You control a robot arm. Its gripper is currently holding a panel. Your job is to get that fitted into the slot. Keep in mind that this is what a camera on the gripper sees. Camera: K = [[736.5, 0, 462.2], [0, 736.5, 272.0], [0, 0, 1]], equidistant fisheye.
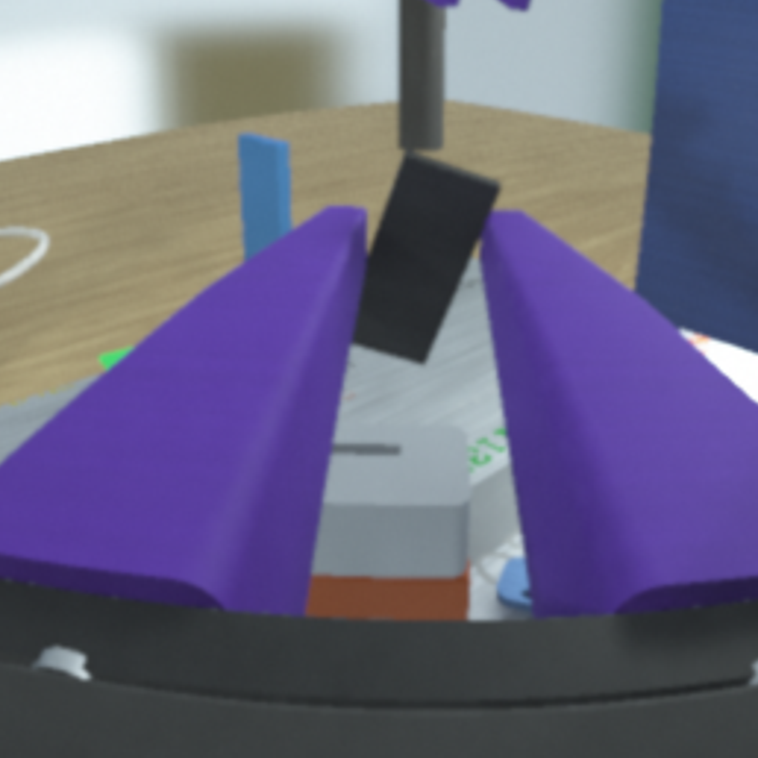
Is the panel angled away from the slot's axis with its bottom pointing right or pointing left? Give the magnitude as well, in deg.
Left, 17 deg
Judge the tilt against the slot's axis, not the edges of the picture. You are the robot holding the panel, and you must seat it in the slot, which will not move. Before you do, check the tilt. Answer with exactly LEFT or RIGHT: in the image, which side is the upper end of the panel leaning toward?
RIGHT
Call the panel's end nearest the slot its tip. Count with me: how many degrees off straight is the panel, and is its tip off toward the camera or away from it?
12 degrees, away from the camera.
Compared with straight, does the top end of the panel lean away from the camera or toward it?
toward
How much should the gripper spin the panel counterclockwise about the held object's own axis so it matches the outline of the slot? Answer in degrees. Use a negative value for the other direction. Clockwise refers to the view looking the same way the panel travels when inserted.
0
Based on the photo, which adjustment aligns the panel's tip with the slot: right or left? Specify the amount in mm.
Left, 5.5 mm
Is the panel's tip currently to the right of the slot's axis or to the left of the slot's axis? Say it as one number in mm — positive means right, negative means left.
5.5
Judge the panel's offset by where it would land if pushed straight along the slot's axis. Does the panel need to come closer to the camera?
Yes.
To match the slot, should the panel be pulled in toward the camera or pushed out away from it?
Pulled in
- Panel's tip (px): (382, 349)
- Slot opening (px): (355, 449)
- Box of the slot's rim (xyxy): [310, 442, 400, 455]
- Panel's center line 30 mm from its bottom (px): (436, 210)
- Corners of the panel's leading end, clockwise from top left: (341, 332), (424, 357), (424, 366), (339, 341)
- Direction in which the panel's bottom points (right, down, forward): [-0.35, 0.81, 0.48]
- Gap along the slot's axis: 20.6 mm
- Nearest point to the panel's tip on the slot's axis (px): (352, 354)
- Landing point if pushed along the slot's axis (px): (383, 442)
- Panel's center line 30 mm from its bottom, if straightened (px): (382, 189)
